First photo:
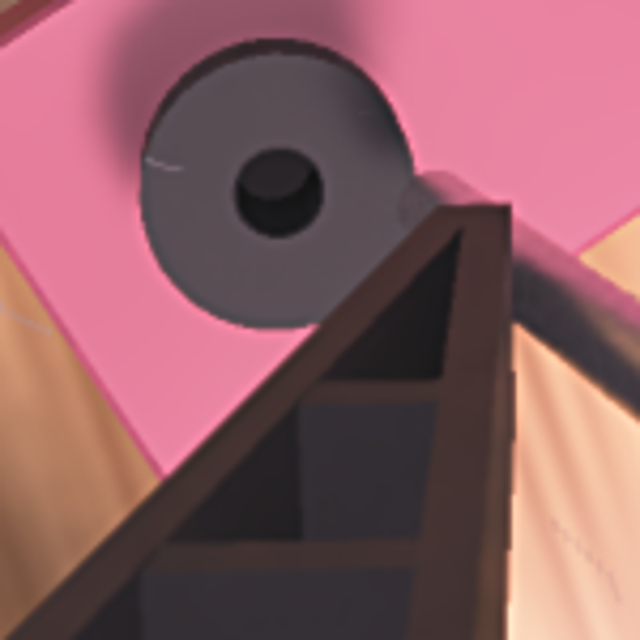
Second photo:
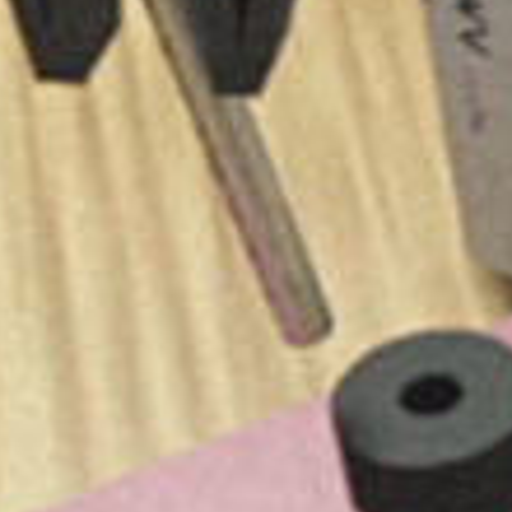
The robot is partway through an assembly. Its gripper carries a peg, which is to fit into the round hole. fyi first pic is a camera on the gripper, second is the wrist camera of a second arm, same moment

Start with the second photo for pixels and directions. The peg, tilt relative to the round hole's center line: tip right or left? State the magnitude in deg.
right, 7°

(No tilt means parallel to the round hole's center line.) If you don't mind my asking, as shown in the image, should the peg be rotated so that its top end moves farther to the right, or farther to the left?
Its top end should move 7° farther to the right.

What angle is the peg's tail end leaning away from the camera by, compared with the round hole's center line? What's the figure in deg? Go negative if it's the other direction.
2

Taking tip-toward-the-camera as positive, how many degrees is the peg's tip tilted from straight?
2 degrees

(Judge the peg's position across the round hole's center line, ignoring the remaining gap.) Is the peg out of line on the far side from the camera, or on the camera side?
On the far side from the camera, 2.4 mm.
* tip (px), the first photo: (435, 207)
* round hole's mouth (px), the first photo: (279, 192)
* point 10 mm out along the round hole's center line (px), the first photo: (285, 223)
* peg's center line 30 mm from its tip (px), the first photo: (581, 317)
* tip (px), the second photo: (308, 330)
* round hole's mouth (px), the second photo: (431, 394)
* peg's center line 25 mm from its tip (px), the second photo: (192, 45)
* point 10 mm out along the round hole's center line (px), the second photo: (410, 288)
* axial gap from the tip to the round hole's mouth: 6.3 mm
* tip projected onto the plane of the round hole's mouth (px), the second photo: (323, 396)
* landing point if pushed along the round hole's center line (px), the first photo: (425, 189)
